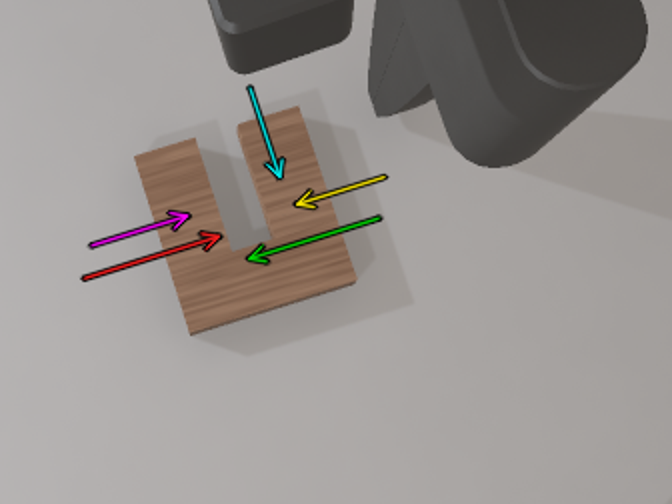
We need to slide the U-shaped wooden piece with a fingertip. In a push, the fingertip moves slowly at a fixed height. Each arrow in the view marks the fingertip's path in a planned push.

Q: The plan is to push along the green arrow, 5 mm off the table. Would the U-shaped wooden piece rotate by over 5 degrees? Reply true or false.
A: true

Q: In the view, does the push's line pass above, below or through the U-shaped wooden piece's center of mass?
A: Below it

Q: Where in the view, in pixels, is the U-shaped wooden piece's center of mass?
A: [246, 227]

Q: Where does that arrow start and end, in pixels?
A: From [379, 218] to [249, 258]
